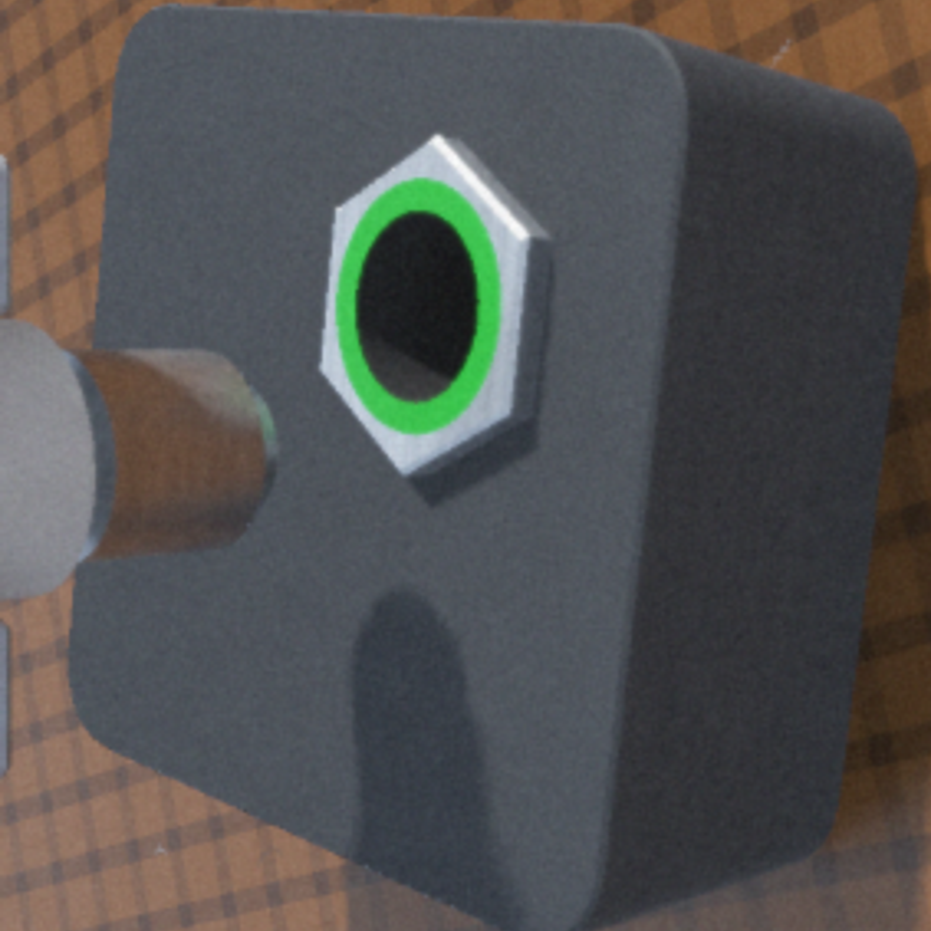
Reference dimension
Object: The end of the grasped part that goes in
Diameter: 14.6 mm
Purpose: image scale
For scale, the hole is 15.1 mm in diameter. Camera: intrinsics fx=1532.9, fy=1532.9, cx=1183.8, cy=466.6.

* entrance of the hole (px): (415, 307)
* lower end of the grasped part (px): (237, 448)
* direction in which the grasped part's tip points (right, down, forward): [0.48, -0.06, 0.87]
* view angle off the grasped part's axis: 61 degrees
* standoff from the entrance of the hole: 9.6 mm
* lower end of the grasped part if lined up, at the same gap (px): (293, 295)
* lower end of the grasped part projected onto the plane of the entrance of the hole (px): (360, 449)
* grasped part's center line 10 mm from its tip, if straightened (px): (88, 448)

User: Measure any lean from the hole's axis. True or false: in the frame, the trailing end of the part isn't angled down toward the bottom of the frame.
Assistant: False

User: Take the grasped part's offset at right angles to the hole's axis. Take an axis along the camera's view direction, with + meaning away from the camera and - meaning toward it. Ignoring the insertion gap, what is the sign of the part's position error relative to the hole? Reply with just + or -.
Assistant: +

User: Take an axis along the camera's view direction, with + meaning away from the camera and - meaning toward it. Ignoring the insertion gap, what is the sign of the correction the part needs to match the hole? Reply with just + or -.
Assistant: -
